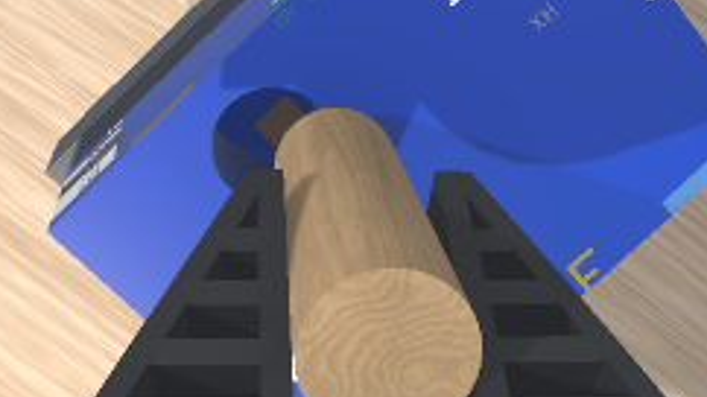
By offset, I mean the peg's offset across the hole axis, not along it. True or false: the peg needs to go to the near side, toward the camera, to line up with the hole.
True

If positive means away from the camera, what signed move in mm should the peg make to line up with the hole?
-4.0 mm

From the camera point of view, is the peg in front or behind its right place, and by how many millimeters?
Behind, 4.0 mm

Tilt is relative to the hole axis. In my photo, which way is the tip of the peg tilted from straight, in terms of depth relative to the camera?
Away from the camera

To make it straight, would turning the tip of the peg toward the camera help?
Yes

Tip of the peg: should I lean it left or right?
Left.

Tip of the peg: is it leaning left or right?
Right.

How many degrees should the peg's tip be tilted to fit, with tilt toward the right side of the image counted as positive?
-2°

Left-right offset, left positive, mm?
-7.7 mm
